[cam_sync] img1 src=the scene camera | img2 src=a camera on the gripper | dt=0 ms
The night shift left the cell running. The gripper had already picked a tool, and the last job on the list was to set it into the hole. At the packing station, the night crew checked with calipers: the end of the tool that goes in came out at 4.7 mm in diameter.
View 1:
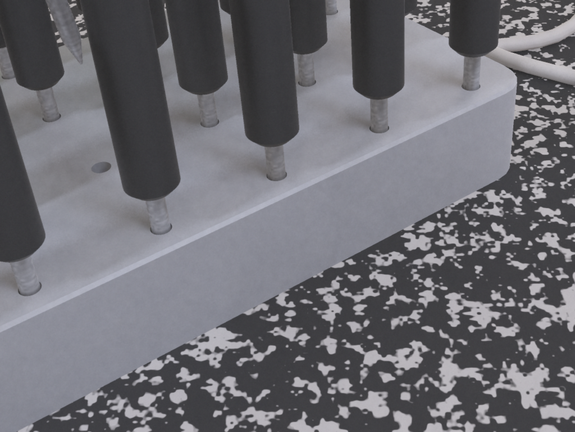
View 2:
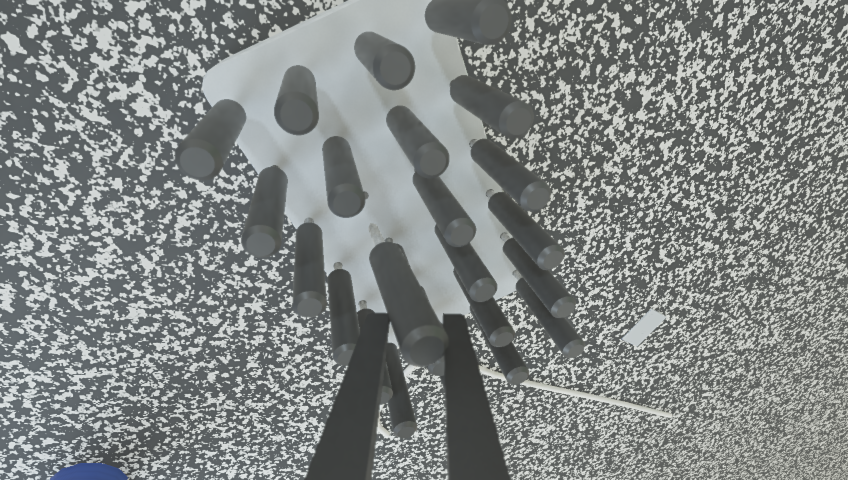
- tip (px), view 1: [81, 63]
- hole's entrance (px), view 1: [101, 167]
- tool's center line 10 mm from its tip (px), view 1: [67, 27]
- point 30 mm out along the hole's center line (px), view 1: [77, 68]
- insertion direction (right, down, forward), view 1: [0.08, 0.79, 0.61]
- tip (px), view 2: [370, 223]
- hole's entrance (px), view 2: [364, 195]
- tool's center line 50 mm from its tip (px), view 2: [389, 266]
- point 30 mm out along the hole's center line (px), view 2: [371, 219]
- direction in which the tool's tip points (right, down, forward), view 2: [-0.26, -0.37, 0.89]
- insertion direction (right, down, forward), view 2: [-0.24, -0.49, 0.84]
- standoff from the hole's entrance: 31.2 mm
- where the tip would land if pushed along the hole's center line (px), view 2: [363, 197]
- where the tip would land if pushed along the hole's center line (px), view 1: [106, 167]
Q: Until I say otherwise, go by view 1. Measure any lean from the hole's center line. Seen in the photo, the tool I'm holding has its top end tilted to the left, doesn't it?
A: Yes
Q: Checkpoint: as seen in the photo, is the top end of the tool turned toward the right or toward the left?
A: left
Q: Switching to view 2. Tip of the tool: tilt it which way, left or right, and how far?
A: 3° to the right
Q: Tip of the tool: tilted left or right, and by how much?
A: Left by 3°
